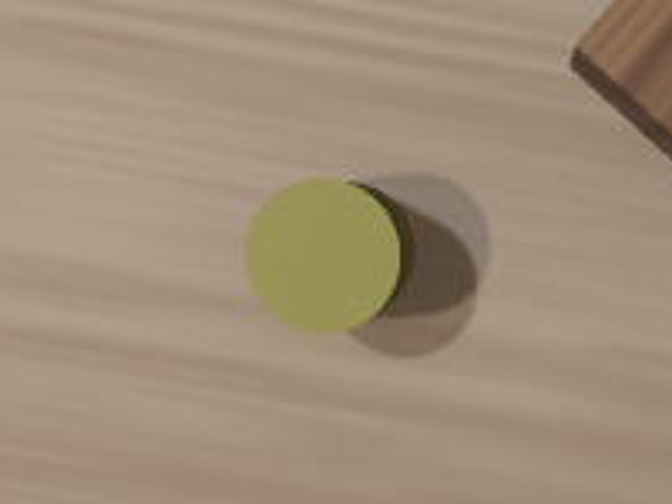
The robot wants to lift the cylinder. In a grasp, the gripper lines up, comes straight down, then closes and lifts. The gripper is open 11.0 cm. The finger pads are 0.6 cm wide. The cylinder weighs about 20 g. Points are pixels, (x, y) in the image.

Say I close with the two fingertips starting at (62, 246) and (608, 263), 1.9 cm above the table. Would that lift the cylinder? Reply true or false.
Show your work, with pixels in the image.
Way in: clear.
The fingers overlap it by 1.4 cm from their tips.
Width at the pads: 2.9 cm
Once gripped, the pads press on it head-on.
Weight: about 20 g
Center of mass: (334, 253), 0.0 cm horizontally from the middle of where it's gripped
The pads can hold that.
Answer: true
